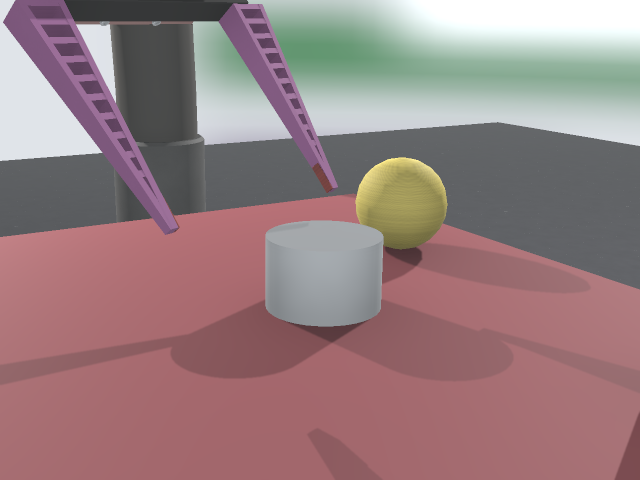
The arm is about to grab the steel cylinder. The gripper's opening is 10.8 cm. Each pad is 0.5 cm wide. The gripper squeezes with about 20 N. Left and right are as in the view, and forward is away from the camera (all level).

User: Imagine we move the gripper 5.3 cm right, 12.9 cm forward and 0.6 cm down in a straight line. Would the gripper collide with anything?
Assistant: Yes.
